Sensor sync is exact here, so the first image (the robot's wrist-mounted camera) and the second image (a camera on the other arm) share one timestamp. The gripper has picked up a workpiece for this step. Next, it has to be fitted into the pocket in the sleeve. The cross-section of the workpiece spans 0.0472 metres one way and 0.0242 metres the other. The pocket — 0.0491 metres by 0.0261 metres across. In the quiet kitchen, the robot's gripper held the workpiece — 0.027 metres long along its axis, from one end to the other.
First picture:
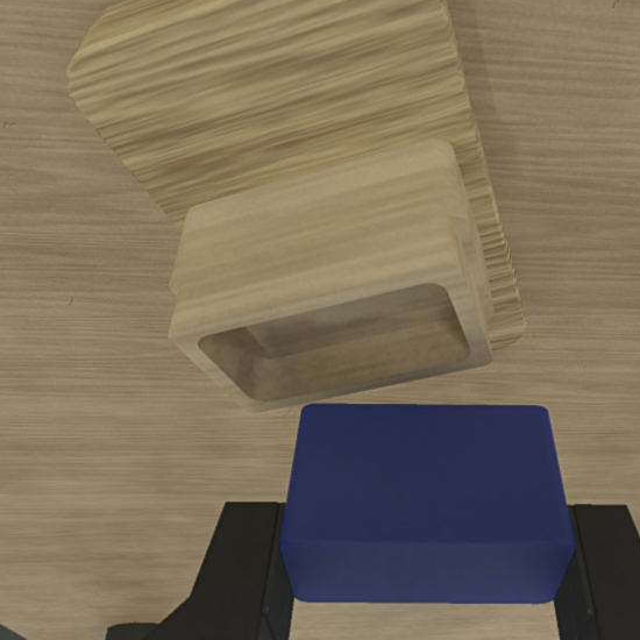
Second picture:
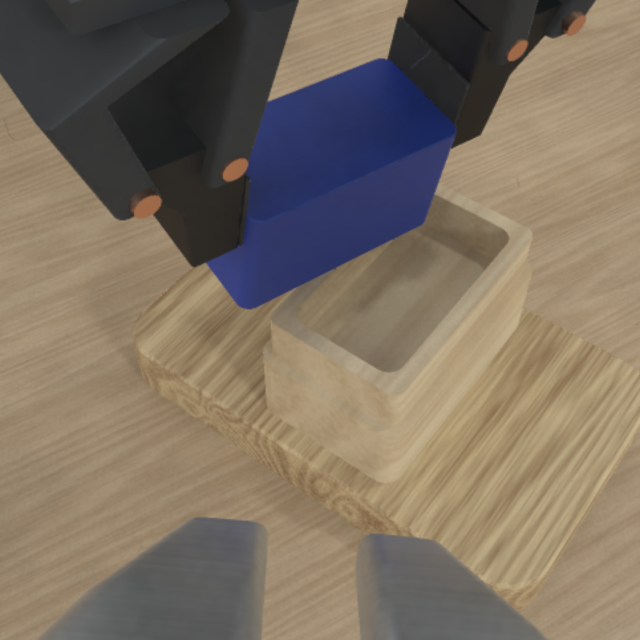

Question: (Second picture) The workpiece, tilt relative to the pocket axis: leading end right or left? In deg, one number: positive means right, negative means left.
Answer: -8

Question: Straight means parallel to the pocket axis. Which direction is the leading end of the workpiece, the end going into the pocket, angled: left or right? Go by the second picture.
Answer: left

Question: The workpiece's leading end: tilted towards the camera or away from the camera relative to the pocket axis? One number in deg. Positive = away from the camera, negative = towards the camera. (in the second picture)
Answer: 4

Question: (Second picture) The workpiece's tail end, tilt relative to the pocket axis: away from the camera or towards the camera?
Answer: Towards

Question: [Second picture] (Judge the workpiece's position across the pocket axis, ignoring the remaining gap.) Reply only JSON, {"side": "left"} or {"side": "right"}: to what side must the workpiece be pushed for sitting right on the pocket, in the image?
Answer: {"side": "right"}

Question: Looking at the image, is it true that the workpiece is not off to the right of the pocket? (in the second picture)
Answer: Yes

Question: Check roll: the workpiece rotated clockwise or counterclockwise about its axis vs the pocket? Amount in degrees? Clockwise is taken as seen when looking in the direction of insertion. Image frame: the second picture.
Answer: Clockwise, 18°

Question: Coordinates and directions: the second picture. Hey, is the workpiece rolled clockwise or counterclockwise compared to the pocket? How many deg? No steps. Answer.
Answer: Clockwise, 18°

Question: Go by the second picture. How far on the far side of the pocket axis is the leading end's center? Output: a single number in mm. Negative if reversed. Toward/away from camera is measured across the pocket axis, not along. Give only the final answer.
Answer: 0.4

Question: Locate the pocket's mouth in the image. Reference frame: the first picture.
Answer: (338, 349)

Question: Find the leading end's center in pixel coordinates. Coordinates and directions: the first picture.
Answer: (423, 440)

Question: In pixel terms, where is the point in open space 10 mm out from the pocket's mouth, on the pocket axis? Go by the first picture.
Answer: (337, 393)

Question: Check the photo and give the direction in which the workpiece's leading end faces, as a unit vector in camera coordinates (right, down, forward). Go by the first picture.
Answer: [0.00, -0.68, 0.73]

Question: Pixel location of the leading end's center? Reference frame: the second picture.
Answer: (307, 224)

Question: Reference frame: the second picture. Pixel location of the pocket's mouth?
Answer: (406, 273)

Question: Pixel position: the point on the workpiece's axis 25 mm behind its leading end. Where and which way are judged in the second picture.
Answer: (324, 140)

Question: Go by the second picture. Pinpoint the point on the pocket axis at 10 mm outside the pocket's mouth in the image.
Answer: (410, 242)

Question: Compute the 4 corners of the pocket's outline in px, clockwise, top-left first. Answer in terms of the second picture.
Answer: (417, 185), (515, 234), (393, 378), (289, 316)

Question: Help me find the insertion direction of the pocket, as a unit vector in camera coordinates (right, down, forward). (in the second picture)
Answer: [-0.01, 0.63, 0.77]

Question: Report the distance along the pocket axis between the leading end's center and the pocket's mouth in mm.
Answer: 13.3 mm

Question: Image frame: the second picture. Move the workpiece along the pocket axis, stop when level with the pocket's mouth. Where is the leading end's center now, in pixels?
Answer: (308, 267)

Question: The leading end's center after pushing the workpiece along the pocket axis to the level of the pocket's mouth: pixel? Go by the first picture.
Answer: (419, 383)

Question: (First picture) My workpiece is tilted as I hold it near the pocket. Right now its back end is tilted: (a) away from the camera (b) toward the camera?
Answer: b

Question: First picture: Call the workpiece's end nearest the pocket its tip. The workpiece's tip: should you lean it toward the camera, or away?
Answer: toward

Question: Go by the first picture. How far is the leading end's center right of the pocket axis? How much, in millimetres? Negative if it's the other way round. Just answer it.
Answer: 16.4
